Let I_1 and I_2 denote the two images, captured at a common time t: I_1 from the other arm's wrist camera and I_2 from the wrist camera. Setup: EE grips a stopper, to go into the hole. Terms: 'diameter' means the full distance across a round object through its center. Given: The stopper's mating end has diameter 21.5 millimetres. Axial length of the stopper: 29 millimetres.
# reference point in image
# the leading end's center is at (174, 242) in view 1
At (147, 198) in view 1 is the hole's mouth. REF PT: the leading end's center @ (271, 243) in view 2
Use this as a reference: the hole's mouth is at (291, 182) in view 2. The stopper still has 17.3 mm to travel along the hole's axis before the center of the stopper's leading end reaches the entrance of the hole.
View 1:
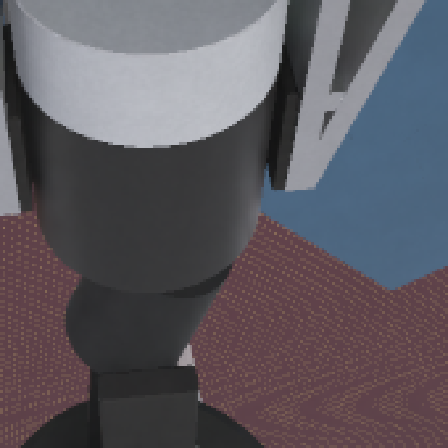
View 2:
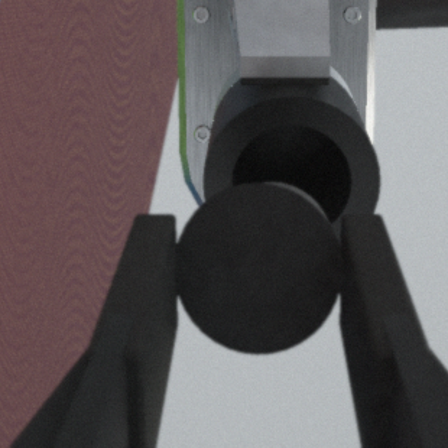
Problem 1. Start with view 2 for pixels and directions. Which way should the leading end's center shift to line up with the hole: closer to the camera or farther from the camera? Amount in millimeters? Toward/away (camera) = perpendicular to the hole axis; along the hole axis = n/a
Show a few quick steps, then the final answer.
View 2: leading end at (271, 243), hole at (291, 182)
View 1: leading end at (174, 242), hole at (147, 198)
Let g be the gap along the axis, d the offset away from view 2's camera, and s the offset to the right in view 2
s ≈ -4.3 mm
In view 2 it looks 9.5 mm out along the axis: 0.32 g + 0.95 d + 0.04 s = 9.5
In view 1 it looks 7.0 mm out along the axis: 0.61 g - 0.03 d + 0.79 s = 7.0
Solving: g = 17.3 mm, d = 4.4 mm
Answer: closer, 4.4 mm

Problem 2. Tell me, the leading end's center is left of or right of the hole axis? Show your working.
Leading end at (271, 243), hole at (291, 182)
Gap along the axis ≈ 17.3 mm
Pushed straight in, it lands at (269, 207)
Its miss has a component of 23.5 px left
Scale that way ≈ 5.49 px/mm
Offset = 23.5 / 5.49 = 4.3 mm
Answer: left

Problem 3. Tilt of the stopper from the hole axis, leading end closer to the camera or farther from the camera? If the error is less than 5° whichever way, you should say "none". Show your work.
If it were straight, the stopper would be seen about 22° from end-on
It's seen about 7° from end-on
Its rear end leans 22 - 7 = 15° closer to the camera, so its leading end points farther from the camera
Answer: farther
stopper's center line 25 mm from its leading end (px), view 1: (132, 314)
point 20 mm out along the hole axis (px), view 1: (147, 274)
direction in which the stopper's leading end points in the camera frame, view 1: [0.26, -0.53, -0.81]
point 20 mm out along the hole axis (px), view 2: (296, 222)
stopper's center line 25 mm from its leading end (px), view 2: (260, 263)
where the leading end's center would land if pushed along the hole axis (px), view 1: (176, 174)
